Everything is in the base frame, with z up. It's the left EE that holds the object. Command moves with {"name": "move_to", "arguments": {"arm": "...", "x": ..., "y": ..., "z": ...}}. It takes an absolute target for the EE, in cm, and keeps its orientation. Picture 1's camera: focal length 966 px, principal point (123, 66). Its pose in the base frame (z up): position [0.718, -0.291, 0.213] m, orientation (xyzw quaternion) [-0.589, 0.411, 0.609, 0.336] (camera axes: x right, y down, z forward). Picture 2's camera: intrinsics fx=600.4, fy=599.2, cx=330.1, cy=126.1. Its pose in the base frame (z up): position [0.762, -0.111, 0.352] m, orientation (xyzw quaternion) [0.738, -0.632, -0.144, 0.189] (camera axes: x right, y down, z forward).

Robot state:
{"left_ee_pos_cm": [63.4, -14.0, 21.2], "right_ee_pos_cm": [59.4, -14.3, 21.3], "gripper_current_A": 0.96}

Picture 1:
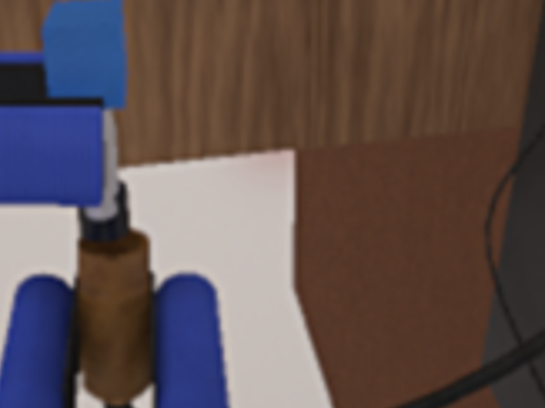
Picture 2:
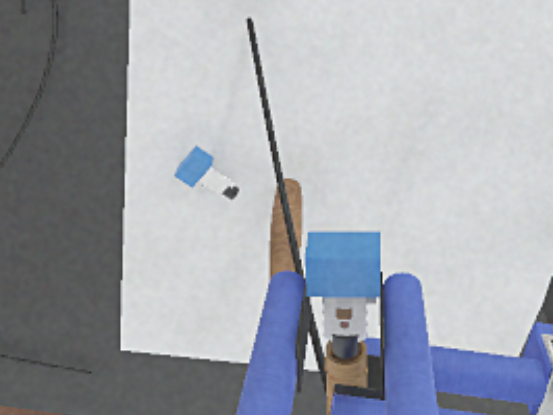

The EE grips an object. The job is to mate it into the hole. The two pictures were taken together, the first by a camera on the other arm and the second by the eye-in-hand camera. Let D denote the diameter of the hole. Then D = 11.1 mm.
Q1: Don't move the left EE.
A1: {"name": "move_to", "arguments": {"arm": "left", "x": 63.4, "y": -14.0, "z": 21.2}}

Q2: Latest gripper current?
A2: 0.96 A

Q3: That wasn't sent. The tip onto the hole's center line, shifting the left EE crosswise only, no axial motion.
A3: {"name": "move_to", "arguments": {"arm": "left", "x": 63.4, "y": -14.0, "z": 21.1}}
